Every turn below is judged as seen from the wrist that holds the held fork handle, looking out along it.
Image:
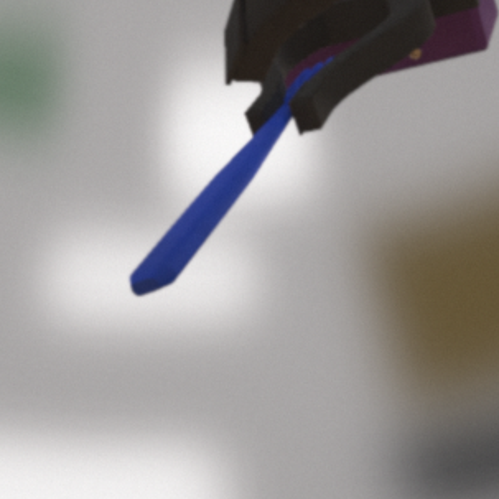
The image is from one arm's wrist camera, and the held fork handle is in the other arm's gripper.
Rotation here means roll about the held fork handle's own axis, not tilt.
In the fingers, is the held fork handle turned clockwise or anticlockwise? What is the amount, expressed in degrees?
11° clockwise

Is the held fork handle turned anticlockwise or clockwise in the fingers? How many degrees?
11° clockwise
